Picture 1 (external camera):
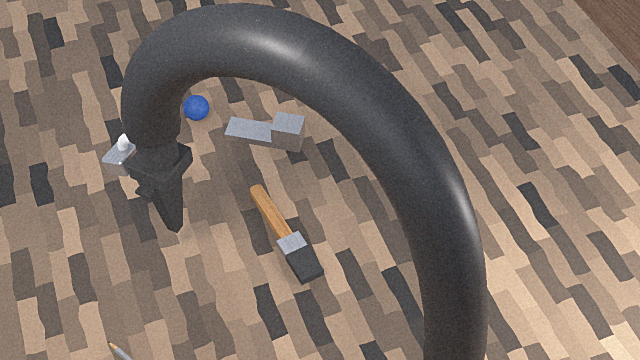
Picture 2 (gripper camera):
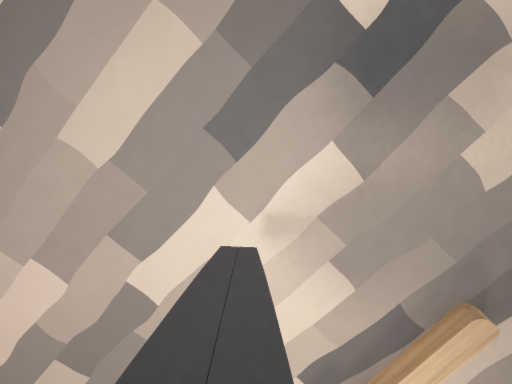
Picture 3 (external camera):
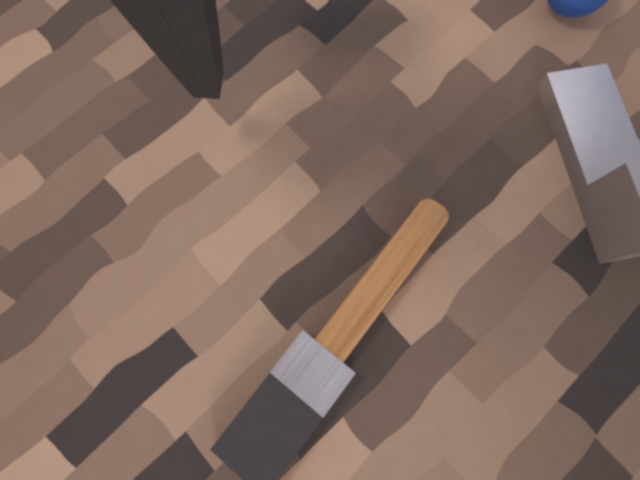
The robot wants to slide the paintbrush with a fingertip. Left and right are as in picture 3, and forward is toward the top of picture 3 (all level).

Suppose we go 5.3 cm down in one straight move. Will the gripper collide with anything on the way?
Yes.
